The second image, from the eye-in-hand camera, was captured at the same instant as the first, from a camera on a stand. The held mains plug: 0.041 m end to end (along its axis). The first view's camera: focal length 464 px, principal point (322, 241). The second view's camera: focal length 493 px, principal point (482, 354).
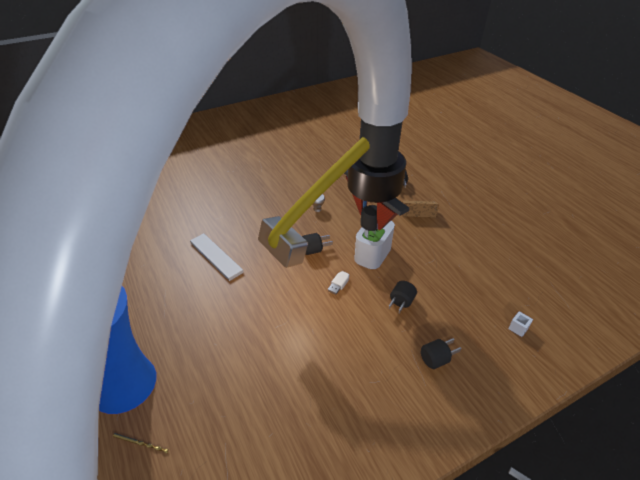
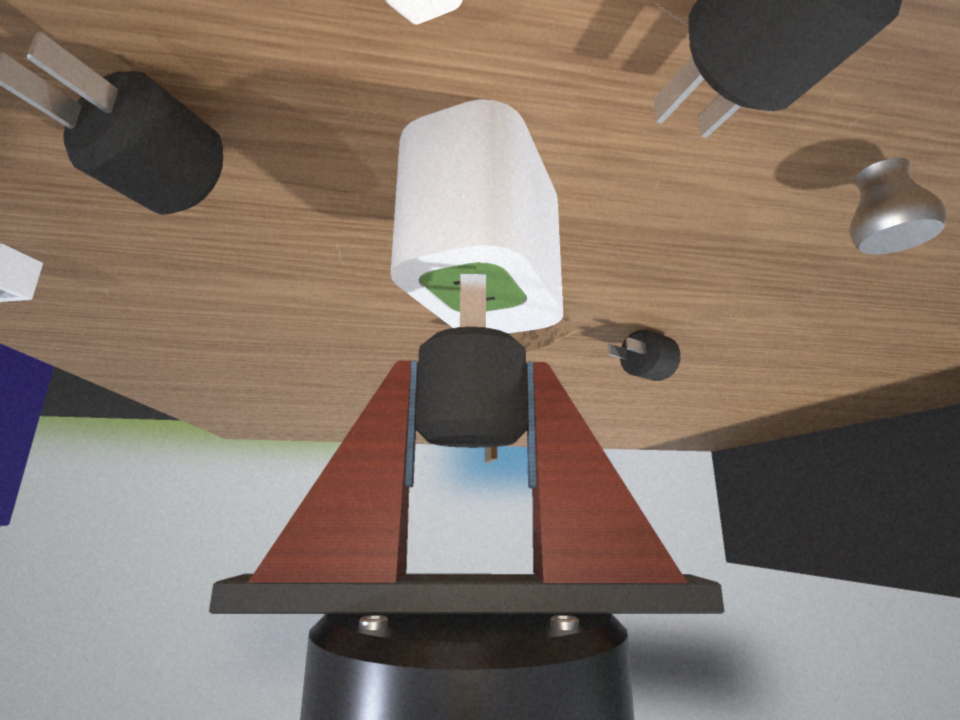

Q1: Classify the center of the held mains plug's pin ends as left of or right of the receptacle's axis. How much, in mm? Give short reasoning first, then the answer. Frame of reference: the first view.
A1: Leading end at (370, 234), receptacle at (373, 233)
Gap along the axis ≈ 1.7 mm
Pushed straight in, it lands at (369, 235)
Its miss has a component of 3.6 px left
Scale that way ≈ 0.78 px/mm
Offset = 3.6 / 0.78 = 4.6 mm
So: left, 4.6 mm

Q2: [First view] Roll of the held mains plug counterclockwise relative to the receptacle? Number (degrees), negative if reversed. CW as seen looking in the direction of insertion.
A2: -24

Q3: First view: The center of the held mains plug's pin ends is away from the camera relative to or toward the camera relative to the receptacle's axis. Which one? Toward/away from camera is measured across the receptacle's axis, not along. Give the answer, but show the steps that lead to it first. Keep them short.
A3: The first view: leading end at (370, 234), receptacle at (373, 233)
The second view: leading end at (473, 285), receptacle at (474, 291)
Let g be the gap along the axis, d the offset away from the first view's camera, and s the offset to the right in the first view
s ≈ -4.6 mm
In the first view it looks -2.3 mm out along the axis: 0.74 g + 0.67 d = -2.3
In the second view it looks -0.5 mm across the axis (right is positive): 0.7 d - 0.71 s = -0.5
Solving: g = 1.8 mm, d = -5.4 mm
So: toward
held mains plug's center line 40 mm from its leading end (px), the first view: (372, 210)
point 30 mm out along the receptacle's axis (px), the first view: (375, 215)
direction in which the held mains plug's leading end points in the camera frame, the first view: [-0.01, 0.73, 0.69]
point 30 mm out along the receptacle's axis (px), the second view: (473, 397)
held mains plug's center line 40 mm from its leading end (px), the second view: (471, 439)
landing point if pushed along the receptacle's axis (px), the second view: (473, 279)
